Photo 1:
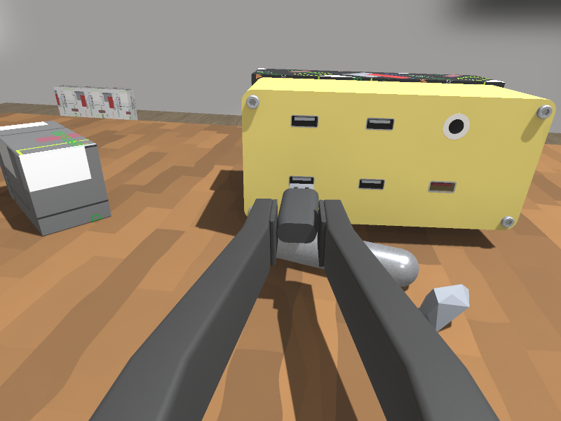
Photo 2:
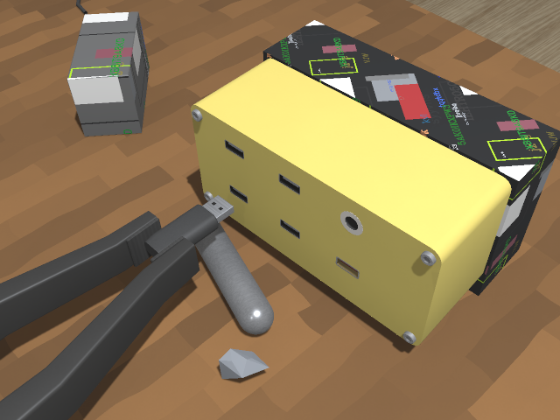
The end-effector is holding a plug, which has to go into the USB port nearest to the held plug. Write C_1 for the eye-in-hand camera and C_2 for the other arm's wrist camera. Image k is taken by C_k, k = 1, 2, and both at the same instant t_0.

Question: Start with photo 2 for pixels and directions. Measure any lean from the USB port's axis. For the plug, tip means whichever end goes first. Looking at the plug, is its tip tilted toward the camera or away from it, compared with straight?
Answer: toward

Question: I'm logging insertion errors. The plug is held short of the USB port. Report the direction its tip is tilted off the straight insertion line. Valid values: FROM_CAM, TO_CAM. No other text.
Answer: TO_CAM

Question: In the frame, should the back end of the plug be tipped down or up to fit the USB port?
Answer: down
